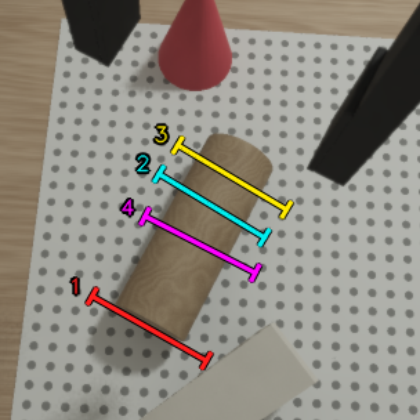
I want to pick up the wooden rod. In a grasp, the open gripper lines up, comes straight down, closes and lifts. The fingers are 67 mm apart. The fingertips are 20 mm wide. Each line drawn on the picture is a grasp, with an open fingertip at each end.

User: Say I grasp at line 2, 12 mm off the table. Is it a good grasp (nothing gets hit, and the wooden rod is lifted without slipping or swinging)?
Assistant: Yes
